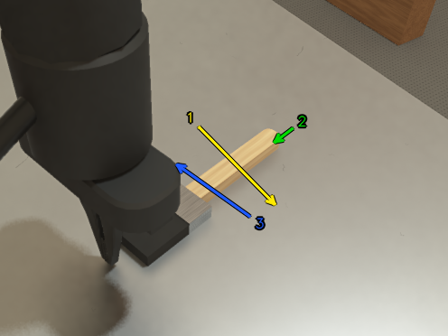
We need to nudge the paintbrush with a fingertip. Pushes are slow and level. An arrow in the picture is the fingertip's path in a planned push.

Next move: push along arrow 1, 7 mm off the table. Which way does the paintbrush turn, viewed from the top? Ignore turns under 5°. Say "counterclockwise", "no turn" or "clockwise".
clockwise
